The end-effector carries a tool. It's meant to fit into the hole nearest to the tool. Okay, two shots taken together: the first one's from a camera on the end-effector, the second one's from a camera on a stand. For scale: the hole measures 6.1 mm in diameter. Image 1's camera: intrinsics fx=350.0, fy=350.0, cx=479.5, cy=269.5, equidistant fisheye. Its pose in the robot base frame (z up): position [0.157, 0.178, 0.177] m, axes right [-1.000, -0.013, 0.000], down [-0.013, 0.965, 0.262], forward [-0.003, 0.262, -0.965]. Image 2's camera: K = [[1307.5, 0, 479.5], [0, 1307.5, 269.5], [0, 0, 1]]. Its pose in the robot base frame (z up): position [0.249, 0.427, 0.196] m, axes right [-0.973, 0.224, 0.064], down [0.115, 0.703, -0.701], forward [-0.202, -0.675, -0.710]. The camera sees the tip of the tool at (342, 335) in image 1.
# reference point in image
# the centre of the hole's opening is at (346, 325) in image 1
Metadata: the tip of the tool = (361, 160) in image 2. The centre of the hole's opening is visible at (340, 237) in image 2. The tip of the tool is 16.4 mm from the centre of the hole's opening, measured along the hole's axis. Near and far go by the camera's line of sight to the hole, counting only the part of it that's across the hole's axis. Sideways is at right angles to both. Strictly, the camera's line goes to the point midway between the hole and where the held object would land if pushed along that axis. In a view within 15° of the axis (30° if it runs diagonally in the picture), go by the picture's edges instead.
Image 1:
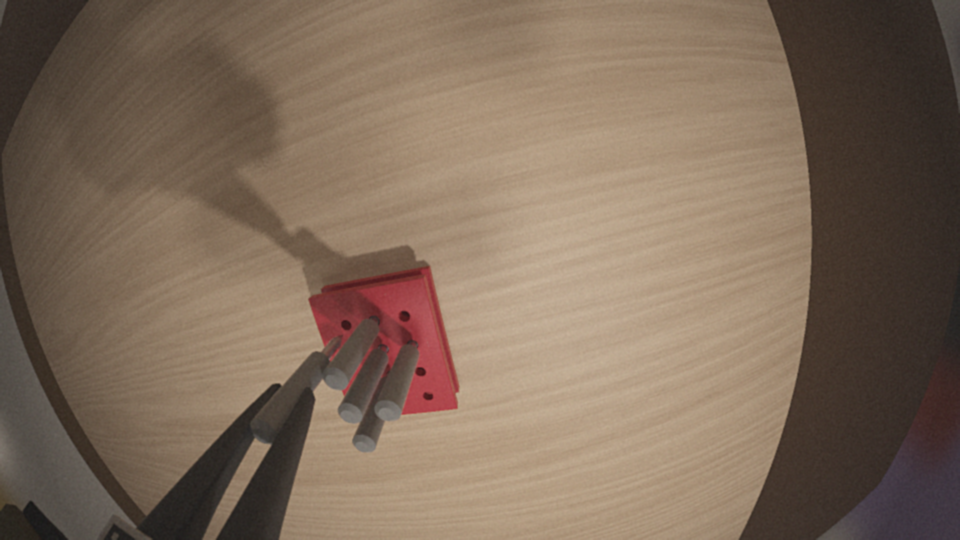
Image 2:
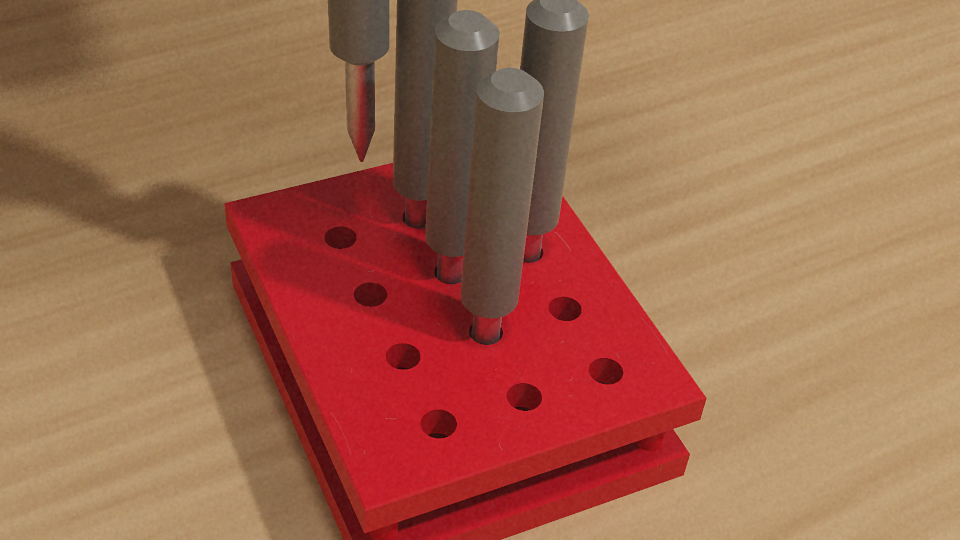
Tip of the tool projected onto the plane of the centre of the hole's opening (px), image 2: (361, 226)
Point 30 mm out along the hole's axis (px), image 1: (323, 352)
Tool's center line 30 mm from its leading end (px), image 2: (359, 23)
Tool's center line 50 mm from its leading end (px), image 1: (292, 396)
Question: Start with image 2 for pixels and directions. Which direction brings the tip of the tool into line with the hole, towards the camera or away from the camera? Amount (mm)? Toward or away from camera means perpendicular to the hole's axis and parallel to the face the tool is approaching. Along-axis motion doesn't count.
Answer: Towards, 3.1 mm
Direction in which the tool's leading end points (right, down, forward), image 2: [-0.05, 0.70, 0.71]
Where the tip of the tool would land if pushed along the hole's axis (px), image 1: (353, 321)
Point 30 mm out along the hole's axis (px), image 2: (338, 112)
